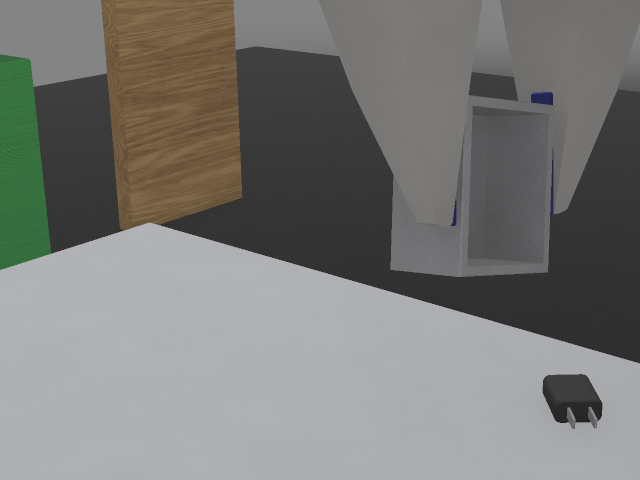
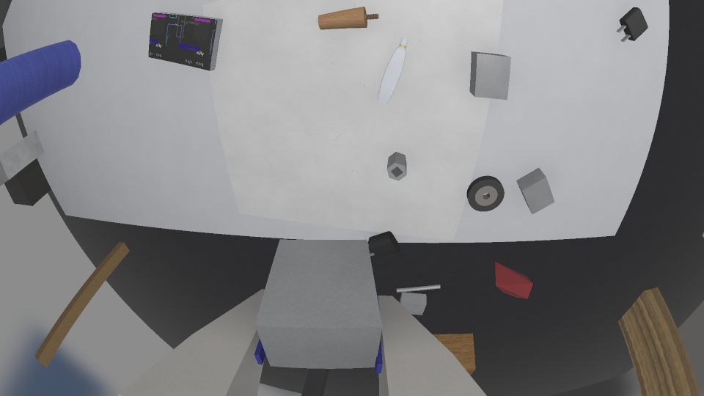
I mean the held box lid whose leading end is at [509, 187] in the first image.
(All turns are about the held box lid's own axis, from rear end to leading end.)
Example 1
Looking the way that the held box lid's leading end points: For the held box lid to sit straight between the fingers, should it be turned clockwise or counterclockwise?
clockwise
